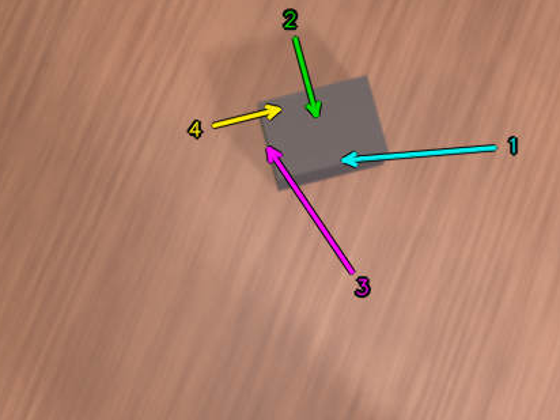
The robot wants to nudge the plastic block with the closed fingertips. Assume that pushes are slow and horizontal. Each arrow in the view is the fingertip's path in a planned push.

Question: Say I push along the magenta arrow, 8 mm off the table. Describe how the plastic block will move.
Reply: It slides, and turns clockwise by about 50° (seen from above).
